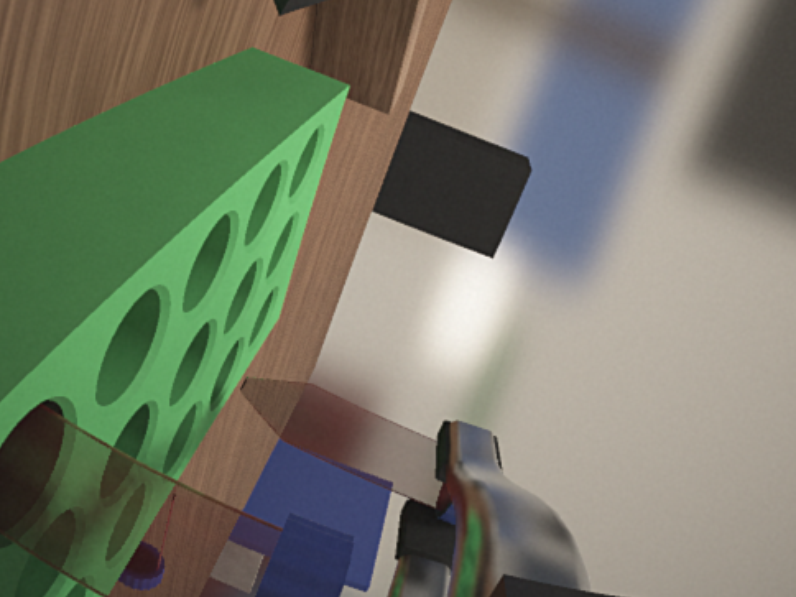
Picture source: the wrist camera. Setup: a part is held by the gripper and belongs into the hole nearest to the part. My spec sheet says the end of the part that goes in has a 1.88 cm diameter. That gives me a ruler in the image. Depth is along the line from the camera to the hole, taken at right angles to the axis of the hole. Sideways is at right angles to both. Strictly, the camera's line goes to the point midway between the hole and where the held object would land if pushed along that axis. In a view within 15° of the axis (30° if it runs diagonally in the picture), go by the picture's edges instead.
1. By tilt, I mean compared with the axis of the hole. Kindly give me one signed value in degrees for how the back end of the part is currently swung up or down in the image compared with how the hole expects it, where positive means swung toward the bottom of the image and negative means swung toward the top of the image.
+4°

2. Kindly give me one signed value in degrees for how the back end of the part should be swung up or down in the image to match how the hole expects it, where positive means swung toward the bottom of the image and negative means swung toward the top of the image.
-4°
